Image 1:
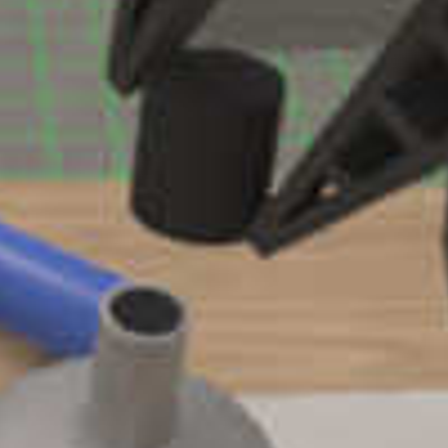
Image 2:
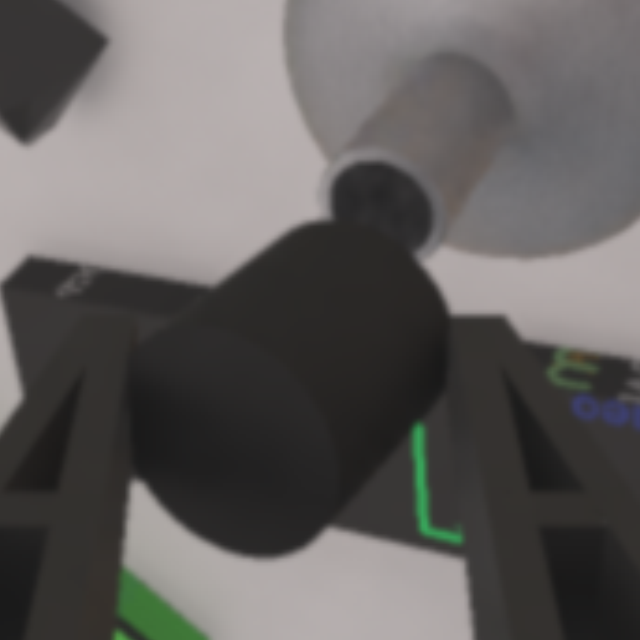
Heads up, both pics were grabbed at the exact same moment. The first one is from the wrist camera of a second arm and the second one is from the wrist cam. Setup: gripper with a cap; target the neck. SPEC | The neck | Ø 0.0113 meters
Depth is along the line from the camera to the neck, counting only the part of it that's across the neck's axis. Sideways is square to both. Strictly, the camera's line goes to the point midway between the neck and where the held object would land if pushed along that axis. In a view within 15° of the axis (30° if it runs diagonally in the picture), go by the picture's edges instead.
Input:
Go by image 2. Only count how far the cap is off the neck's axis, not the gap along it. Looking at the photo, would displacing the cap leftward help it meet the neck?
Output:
Yes
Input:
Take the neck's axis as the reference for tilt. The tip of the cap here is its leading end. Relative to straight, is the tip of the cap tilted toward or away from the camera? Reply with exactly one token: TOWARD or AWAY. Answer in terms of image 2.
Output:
AWAY
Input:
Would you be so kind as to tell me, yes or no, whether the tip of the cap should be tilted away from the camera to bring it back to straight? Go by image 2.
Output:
No
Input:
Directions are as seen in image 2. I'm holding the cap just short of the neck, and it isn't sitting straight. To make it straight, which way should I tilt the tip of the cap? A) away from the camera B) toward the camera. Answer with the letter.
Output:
B
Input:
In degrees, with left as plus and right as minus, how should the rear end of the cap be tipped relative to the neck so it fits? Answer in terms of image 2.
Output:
-8°
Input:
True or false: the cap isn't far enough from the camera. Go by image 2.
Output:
True
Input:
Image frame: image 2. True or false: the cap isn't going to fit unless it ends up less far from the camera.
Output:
False
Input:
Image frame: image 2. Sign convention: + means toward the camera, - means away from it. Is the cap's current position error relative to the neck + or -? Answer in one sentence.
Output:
The error is +.
